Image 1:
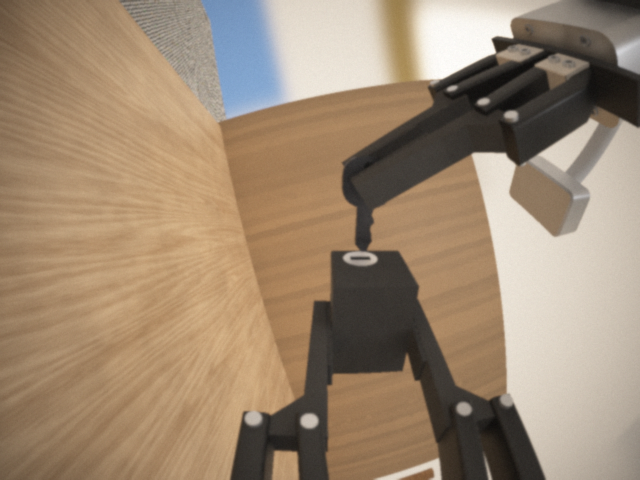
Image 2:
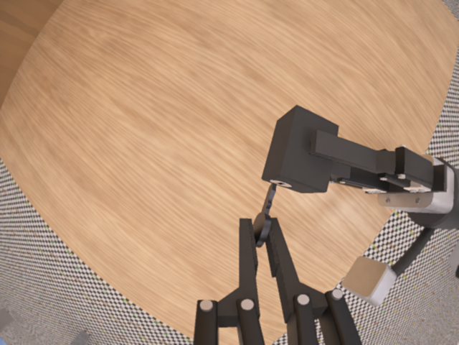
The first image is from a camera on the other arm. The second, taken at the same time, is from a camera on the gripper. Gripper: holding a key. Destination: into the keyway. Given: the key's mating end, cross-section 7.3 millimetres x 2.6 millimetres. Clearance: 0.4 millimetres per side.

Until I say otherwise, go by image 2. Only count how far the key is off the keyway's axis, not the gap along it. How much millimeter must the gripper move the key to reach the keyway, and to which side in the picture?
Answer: 4 mm to the right
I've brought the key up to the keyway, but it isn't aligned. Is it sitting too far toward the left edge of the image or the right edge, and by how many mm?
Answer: The left edge, 4 mm
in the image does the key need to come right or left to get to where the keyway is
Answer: right
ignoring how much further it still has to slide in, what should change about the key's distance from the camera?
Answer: make it farther
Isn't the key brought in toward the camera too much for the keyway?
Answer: Yes
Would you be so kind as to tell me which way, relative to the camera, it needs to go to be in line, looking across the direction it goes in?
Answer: Away from the camera
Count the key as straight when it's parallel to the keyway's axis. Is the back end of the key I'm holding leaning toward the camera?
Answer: Yes.
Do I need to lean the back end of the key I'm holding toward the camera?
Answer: No.
